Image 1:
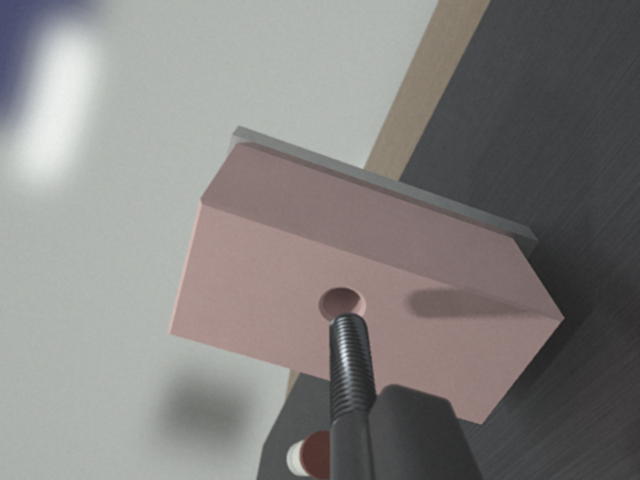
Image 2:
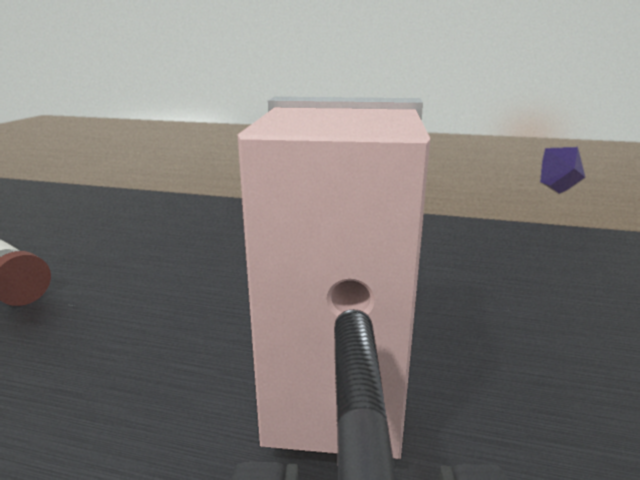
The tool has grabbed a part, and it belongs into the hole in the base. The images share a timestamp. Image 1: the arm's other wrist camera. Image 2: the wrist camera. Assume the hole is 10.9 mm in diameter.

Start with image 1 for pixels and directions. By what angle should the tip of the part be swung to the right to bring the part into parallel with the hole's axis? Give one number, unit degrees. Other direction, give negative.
2

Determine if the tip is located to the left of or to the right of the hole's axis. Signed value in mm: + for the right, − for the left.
1.6

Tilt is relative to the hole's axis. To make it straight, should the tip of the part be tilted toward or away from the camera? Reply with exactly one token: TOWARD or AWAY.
TOWARD

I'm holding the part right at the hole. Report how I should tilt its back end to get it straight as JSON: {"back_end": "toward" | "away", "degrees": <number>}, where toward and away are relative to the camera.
{"back_end": "away", "degrees": 5}
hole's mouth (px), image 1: (342, 306)
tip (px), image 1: (348, 327)
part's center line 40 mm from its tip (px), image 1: (357, 456)
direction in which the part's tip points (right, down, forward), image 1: [0.01, -0.40, 0.91]
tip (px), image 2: (353, 324)
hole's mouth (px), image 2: (350, 299)
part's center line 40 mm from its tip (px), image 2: (364, 453)
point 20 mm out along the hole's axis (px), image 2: (346, 343)
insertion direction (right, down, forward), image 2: [0.11, -0.40, 0.91]
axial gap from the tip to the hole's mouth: 10.1 mm
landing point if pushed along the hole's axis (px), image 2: (354, 303)
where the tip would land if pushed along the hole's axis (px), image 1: (348, 303)
